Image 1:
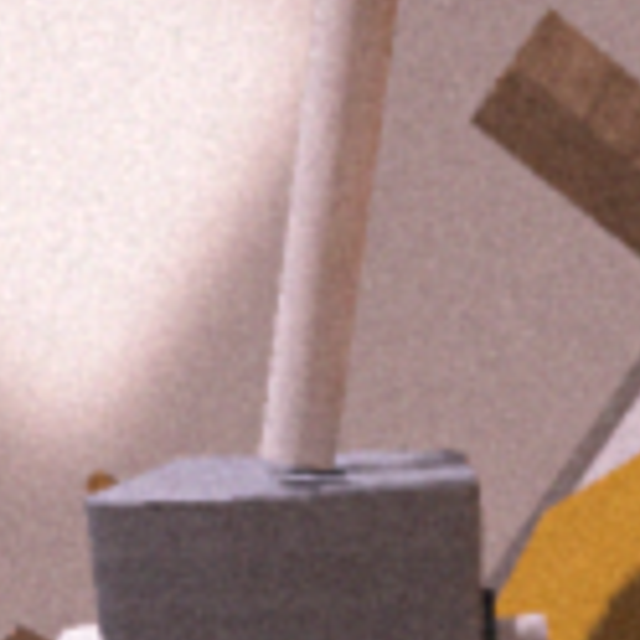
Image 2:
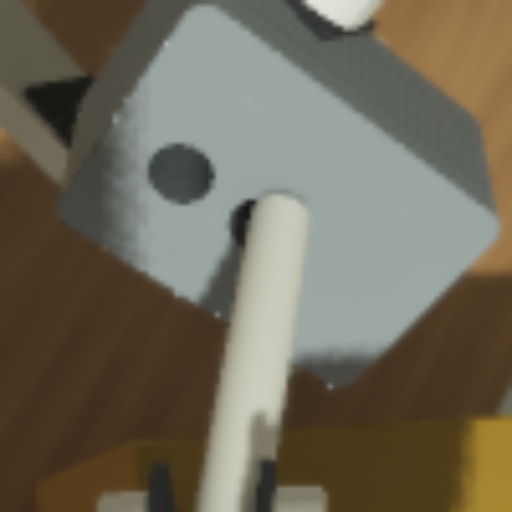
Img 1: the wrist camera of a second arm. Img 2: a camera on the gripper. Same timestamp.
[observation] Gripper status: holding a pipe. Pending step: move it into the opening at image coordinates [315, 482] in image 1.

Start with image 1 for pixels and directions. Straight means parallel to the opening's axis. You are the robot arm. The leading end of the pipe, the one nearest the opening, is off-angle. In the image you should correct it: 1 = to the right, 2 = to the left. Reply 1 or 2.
1
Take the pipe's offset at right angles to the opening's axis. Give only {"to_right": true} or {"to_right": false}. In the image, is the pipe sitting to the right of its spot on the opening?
{"to_right": false}
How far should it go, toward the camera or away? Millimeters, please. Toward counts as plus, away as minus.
+11.1 mm
